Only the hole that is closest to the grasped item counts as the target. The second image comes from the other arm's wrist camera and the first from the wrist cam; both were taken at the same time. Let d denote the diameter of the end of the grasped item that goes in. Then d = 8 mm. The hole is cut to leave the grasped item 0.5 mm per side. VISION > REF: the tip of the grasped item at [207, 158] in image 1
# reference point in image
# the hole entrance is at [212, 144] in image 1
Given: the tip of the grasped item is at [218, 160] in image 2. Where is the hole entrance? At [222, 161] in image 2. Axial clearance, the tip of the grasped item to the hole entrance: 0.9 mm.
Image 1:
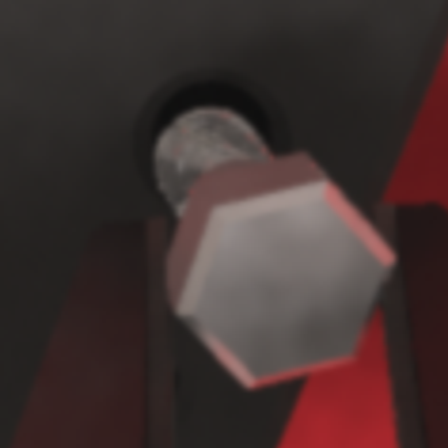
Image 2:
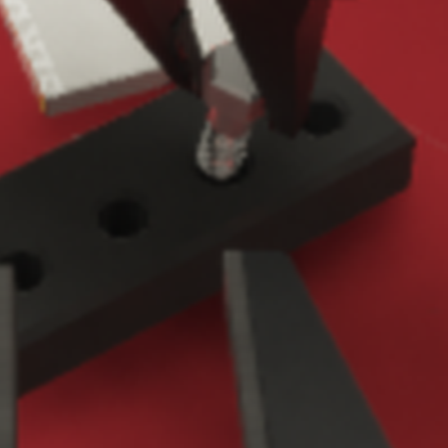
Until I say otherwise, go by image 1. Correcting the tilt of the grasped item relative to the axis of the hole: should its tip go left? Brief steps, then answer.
Tip at [207, 158]
20 mm back along its center line: [267, 255]
If it were straight, that would be at [206, 267]
The difference has a component of 60.7 px right
At about 15.45 px/mm, that's 60.7 / 15.45 = 3.9 mm
Its tail end leans asin(3.9 / 20) = 11° that way, so its tip points left
=> No
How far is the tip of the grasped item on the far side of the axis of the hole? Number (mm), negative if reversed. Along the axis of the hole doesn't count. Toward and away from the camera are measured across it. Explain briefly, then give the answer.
Image 1: tip at [207, 158], hole at [212, 144]
Image 2: tip at [218, 160], hole at [222, 161]
Let g be the gap along the axis, d the offset away from image 1's camera, and s the offset to the right in image 1
s ≈ -0.4 mm
In image 1 it looks 1.0 mm out along the axis: 0.34 g + 0.94 d = 1.0
In image 2 it looks 0.3 mm out along the axis: 0.67 g - 0.61 d - 0.43 s = 0.3
Solving: g = 0.9 mm, d = 0.7 mm
=> 0.7
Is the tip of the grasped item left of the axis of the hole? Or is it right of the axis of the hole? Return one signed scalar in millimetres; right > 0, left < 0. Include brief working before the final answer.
Tip at [207, 158], hole at [212, 144]
Gap along the axis ≈ 0.9 mm
Pushed straight in, it lands at [207, 154]
Its miss has a component of 4.9 px left
Scale that way ≈ 13.68 px/mm
Offset = 4.9 / 13.68 = 0.4 mm
=> -0.4
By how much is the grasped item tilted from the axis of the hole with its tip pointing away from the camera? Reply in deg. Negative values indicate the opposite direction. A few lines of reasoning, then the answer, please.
Tip at [207, 158]
20 mm back along its center line: [267, 255]
If it were straight, that would be at [206, 267]
The difference has a component of 10.3 px closer to the camera
At about 14.21 px/mm, that's 10.3 / 14.21 = 0.7 mm
Its tail end leans asin(0.7 / 20) = 2° that way, so its tip points farther from the camera
=> 2
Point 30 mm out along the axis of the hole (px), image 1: [212, 315]
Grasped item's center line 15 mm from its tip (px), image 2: [234, 107]
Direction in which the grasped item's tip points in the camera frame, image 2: [-0.17, 0.49, 0.86]
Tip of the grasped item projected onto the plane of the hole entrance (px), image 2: [218, 163]
